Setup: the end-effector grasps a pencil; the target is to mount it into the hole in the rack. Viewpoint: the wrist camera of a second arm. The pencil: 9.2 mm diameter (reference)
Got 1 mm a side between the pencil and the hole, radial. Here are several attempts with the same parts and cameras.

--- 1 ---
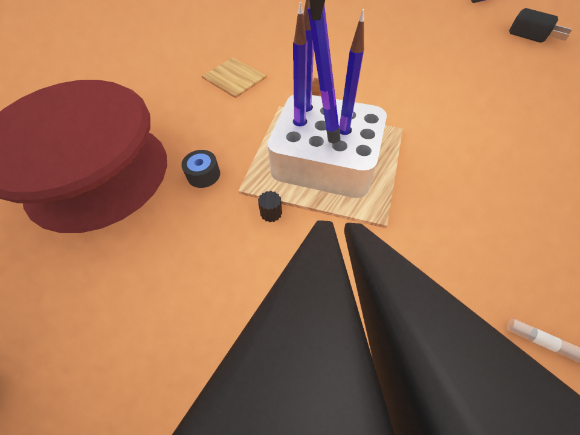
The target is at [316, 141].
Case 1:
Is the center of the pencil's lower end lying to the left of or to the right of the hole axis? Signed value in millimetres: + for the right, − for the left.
13
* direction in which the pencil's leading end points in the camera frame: [0.22, 0.64, 0.74]
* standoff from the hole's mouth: 1 mm

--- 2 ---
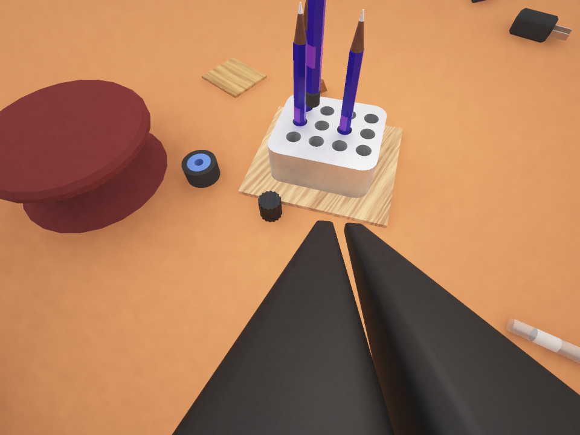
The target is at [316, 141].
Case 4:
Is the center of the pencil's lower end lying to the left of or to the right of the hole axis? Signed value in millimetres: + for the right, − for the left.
-4
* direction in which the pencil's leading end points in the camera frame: [0.02, 0.54, 0.84]
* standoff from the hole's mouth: 30 mm

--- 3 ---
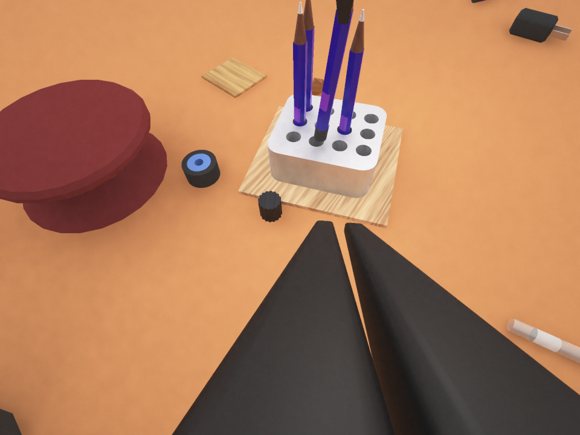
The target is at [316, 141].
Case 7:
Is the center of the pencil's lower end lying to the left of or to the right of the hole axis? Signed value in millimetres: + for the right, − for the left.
3
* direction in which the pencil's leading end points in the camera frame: [-0.06, 0.51, 0.86]
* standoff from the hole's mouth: 4 mm

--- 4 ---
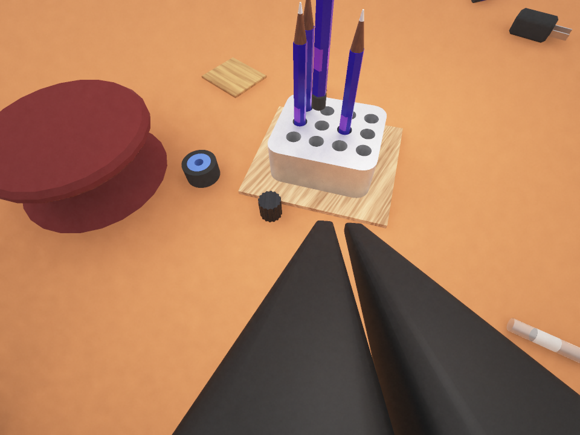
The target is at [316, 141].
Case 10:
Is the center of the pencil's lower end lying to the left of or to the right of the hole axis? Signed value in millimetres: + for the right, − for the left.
0
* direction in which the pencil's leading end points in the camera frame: [0.02, 0.54, 0.84]
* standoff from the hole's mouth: 30 mm

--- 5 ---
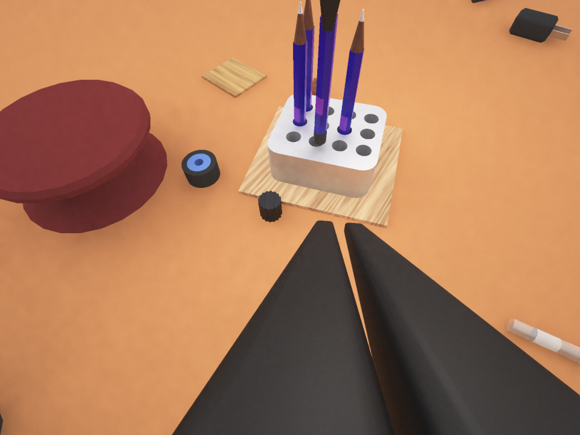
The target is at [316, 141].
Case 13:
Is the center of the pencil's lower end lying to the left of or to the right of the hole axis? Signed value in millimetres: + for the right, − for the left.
2
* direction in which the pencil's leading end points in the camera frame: [0.03, 0.50, 0.87]
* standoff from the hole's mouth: 2 mm

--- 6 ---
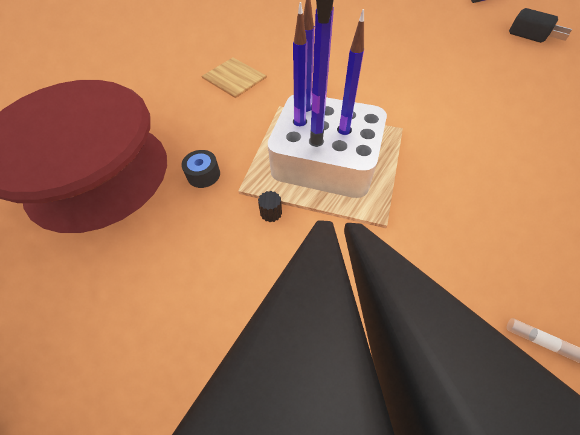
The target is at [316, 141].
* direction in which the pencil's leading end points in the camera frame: [0.02, 0.54, 0.84]
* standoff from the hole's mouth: 4 mm

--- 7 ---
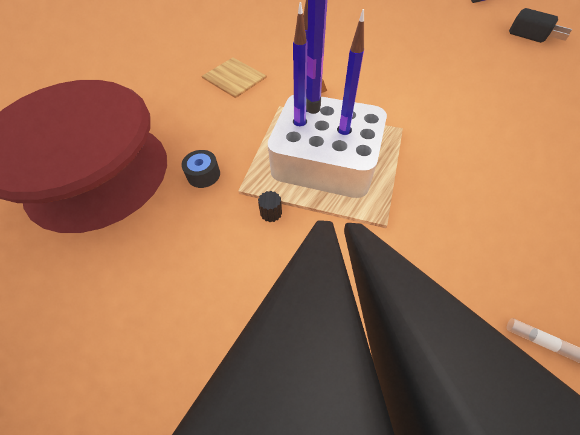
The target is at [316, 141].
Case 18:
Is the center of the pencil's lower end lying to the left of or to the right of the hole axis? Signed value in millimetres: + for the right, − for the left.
-3
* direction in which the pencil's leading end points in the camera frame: [0.04, 0.42, 0.91]
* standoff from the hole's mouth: 30 mm

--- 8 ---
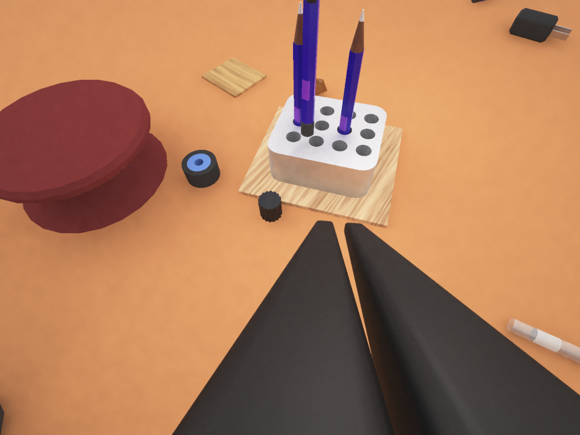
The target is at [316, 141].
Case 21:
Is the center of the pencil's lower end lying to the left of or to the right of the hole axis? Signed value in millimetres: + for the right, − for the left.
-7
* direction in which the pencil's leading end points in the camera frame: [0.01, 0.66, 0.75]
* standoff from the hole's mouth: 6 mm
